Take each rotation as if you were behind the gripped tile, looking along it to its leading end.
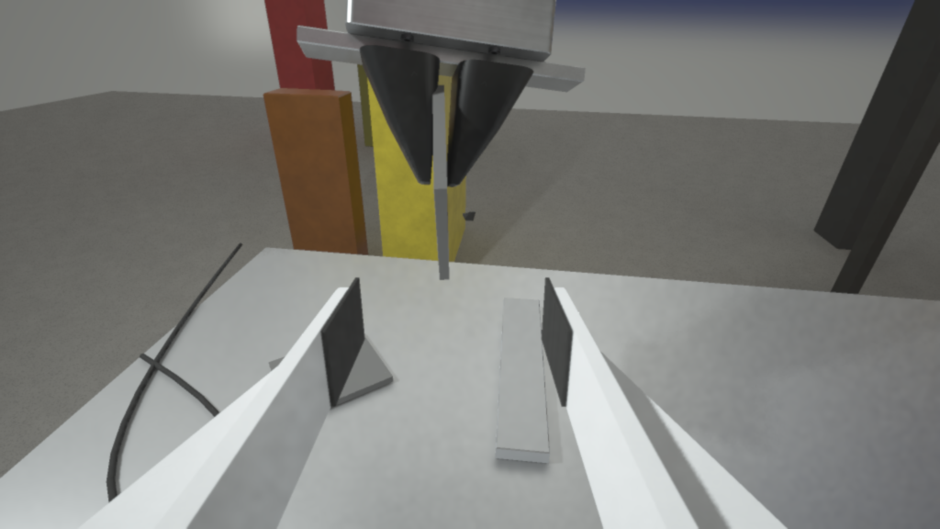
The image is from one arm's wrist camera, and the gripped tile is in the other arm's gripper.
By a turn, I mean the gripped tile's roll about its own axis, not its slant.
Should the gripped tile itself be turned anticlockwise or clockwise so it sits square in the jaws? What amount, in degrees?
9 degrees anticlockwise
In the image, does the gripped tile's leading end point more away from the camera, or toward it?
Toward
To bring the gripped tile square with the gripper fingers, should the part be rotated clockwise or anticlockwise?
Anticlockwise
